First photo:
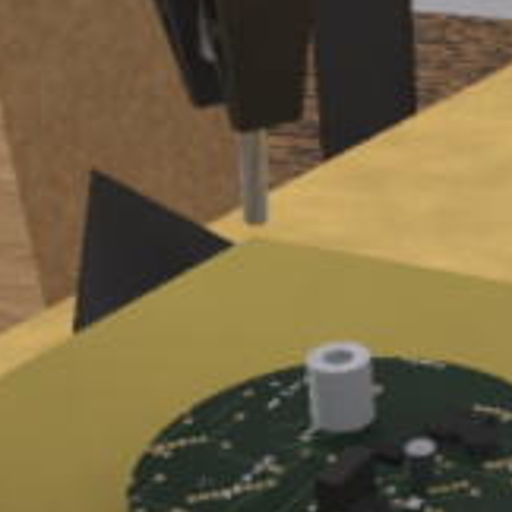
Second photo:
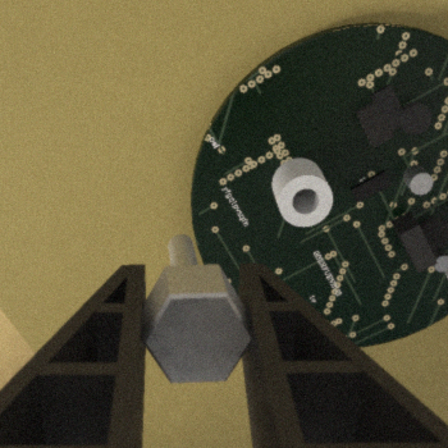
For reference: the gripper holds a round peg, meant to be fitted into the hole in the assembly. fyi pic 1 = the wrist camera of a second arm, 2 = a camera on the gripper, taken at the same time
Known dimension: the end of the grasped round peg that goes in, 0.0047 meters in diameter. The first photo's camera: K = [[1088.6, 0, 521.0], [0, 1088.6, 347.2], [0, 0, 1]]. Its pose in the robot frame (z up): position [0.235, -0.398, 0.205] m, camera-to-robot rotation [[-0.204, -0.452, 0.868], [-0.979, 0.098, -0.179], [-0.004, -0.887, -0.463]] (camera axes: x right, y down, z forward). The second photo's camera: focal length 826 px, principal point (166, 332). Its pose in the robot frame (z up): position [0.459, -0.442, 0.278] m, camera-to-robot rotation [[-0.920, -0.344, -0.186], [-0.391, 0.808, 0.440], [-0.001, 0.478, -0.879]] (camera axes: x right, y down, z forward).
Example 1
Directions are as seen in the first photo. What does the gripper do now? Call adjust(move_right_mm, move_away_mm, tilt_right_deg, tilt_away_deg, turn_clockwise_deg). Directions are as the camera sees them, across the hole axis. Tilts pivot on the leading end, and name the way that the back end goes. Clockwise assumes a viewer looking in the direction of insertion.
adjust(12.1, -23.5, -5, 1, 0)
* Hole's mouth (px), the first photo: (338, 356)
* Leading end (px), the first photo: (255, 222)
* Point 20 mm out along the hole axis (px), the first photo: (328, 253)
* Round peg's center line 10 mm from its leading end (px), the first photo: (253, 171)
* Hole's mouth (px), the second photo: (305, 201)
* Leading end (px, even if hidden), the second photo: (180, 245)
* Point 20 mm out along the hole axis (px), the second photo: (321, 237)
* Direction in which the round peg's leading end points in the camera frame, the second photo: [-0.04, -0.42, 0.91]
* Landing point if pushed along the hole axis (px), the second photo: (179, 212)
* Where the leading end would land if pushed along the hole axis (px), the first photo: (266, 308)
